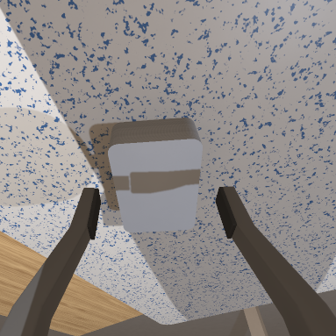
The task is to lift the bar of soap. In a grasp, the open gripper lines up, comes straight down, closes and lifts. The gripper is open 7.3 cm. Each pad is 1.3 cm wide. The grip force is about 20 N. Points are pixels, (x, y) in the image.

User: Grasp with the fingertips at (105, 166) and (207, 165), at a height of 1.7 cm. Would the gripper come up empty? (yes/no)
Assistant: no
